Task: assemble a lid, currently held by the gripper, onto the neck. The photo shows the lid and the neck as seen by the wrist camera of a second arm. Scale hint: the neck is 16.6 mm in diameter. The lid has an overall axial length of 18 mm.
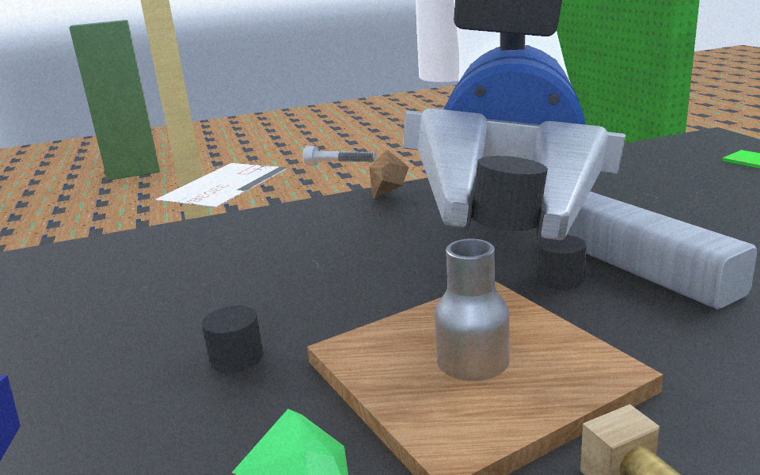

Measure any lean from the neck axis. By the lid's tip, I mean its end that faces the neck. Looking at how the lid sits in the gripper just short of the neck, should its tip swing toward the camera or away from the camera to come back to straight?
Its tip should swing 3° away from the camera.
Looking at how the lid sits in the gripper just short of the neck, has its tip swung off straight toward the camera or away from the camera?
Its tip has swung 3° toward the camera.
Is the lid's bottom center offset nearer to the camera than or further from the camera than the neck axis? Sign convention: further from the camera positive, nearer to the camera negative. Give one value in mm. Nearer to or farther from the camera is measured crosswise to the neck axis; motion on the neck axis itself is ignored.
-6.5
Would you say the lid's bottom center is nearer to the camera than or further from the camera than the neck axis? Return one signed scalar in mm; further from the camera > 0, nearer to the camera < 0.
-6.5
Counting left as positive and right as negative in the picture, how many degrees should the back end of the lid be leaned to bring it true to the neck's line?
8°
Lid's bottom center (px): (504, 219)
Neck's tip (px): (470, 248)
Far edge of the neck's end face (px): (470, 238)
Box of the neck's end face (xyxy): [446, 238, 494, 258]
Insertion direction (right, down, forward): [0.08, 0.92, 0.39]
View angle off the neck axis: 65 degrees
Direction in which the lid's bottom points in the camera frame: [-0.07, 0.93, 0.36]
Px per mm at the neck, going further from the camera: 1.2
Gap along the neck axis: 13.2 mm
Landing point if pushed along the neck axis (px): (504, 255)
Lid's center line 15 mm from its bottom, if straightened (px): (504, 175)
